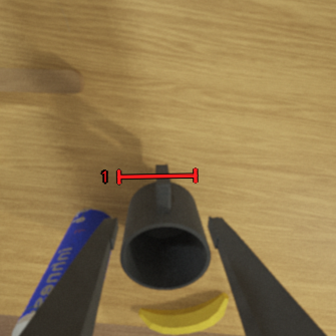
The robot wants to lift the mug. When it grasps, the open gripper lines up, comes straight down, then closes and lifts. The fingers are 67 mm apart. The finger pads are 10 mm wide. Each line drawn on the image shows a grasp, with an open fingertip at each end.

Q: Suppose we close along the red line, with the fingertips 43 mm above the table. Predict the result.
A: It's held firmly, and lifts cleanly.
